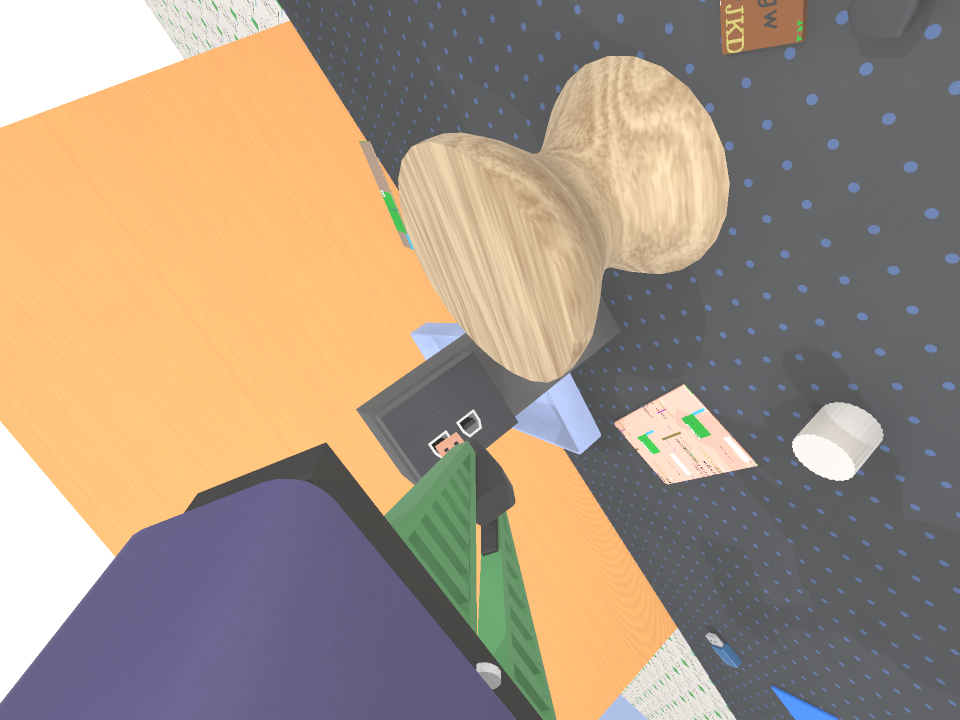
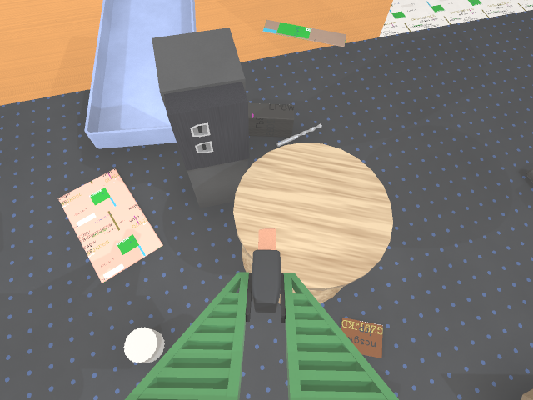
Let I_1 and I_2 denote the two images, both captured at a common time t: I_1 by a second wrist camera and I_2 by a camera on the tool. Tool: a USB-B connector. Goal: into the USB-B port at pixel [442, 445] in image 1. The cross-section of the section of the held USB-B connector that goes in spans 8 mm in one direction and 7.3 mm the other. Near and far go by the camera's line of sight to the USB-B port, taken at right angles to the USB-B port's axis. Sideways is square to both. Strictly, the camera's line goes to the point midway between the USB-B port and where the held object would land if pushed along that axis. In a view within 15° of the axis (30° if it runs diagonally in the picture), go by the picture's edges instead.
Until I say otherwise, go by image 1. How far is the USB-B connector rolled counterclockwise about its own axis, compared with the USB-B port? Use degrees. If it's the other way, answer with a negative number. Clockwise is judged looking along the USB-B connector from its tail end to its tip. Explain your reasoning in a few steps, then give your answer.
Across its tip, its midline runs from (440, 454) to (461, 439)
Matched to the USB-B port, that would run from (440, 454) to (461, 439)
So it's rolled about 0°
So: 0

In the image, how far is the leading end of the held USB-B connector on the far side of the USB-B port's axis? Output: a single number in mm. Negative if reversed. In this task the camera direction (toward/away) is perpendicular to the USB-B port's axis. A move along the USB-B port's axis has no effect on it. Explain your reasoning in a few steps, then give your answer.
Image 1: tip at (450, 447), USB-B port at (442, 445)
Image 2: tip at (267, 232), USB-B port at (200, 130)
Let g be the gap along the axis, d the offset away from image 1's camera, and s the offset downward in image 1
s ≈ -0.6 mm
In image 1 it looks 2.4 mm out along the axis: 0.34 g + 0.94 d = 2.4
In image 2 it looks 48.5 mm out along the axis: 0.78 g + 0.33 d - 0.53 s = 48.5
Solving: g = 71.7 mm, d = -23.4 mm
So: -23.4

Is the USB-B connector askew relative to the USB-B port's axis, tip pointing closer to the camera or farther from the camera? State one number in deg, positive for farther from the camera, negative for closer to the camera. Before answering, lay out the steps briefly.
Tip at (450, 447)
30 mm back along its center line: (487, 497)
If it were straight, that would be at (488, 462)
The difference has a component of 14.8 px farther from the camera
At about 3.49 px/mm, that's 14.8 / 3.49 = 4.2 mm
Its tail end leans asin(4.2 / 30) = 8° that way, so its tip points closer to the camera
So: -8

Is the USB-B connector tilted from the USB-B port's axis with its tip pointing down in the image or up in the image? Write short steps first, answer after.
Tip at (450, 447)
30 mm back along its center line: (487, 497)
If it were straight, that would be at (488, 462)
The difference has a component of 32.7 px down in the image
At about 3.94 px/mm, that's 32.7 / 3.94 = 8.3 mm
Its tail end leans asin(8.3 / 30) = 16° that way, so its tip points up in the image
So: up
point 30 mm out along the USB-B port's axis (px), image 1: (465, 455)
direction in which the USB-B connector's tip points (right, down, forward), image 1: [-0.37, -0.28, 0.88]
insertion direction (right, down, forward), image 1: [-0.38, 0.03, 0.93]
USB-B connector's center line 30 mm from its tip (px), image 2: (265, 299)
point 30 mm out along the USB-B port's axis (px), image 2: (209, 175)
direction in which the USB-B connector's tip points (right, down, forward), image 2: [0.02, -0.81, 0.58]
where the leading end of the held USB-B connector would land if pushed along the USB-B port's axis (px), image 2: (234, 110)
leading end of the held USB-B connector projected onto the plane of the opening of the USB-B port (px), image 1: (399, 425)
